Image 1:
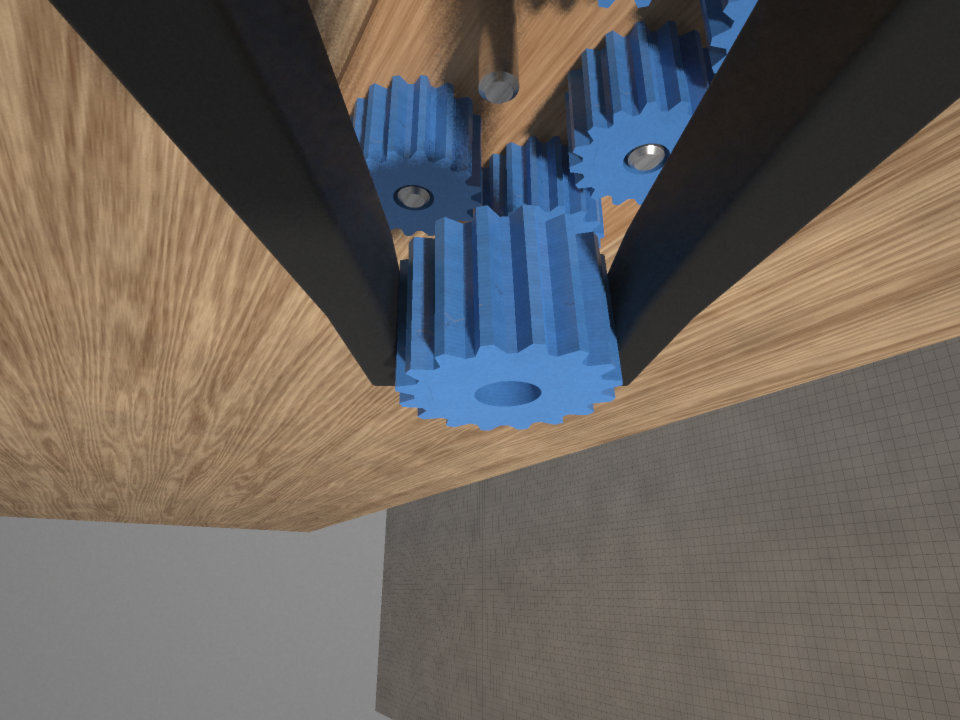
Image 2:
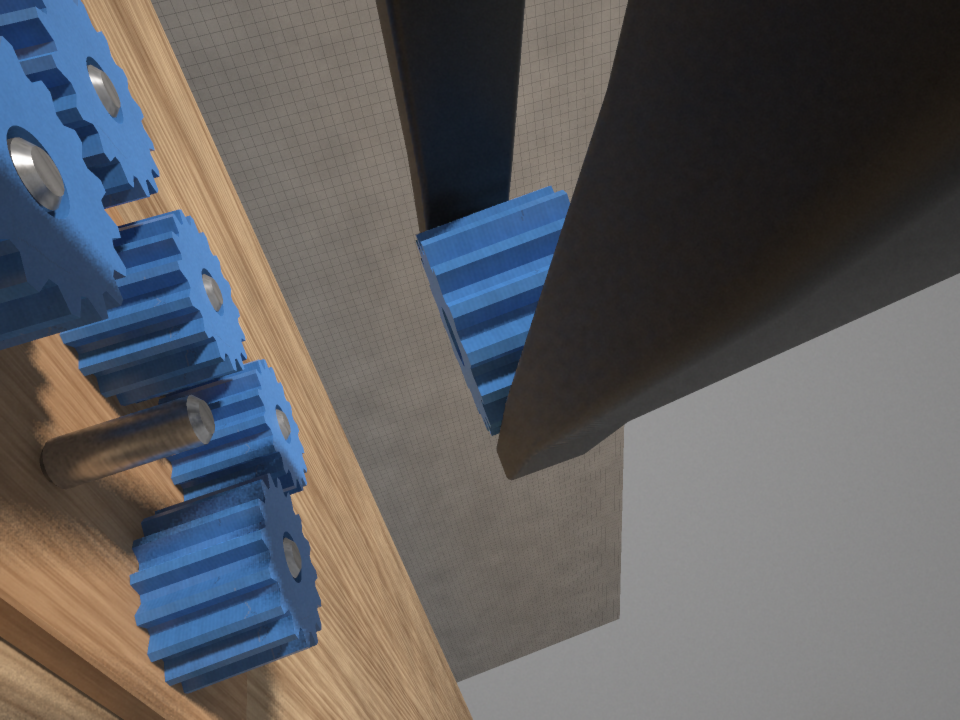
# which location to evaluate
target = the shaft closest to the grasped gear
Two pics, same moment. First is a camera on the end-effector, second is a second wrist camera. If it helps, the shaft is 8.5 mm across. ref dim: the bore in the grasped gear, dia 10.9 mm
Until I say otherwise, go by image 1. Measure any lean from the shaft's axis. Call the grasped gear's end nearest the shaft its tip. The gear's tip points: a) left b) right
a
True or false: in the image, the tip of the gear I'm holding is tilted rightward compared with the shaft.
False
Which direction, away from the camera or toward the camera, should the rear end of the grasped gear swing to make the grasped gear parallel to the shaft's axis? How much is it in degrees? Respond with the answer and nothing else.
4 degrees away
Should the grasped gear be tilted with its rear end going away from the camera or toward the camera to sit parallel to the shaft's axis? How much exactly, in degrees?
4 degrees away
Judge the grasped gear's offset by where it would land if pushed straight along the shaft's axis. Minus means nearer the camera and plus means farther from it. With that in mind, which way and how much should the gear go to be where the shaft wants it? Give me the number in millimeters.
+1 mm
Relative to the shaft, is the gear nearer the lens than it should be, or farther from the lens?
Nearer
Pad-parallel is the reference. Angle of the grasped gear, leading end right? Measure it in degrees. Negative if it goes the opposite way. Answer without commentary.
-1
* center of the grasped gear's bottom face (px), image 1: [501, 271]
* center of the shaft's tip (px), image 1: [498, 92]
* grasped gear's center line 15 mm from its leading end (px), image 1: [505, 346]
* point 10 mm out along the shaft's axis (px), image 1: [499, 131]
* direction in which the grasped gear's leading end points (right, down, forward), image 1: [-0.02, -0.90, 0.43]
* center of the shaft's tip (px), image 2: [207, 416]
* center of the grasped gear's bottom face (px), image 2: [453, 336]
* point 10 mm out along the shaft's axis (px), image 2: [267, 397]
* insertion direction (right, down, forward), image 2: [-0.94, 0.31, -0.12]
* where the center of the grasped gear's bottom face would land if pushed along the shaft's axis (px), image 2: [205, 415]
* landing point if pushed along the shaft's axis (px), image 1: [499, 90]
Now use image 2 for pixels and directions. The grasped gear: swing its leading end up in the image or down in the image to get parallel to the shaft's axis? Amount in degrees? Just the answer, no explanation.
3 degrees up
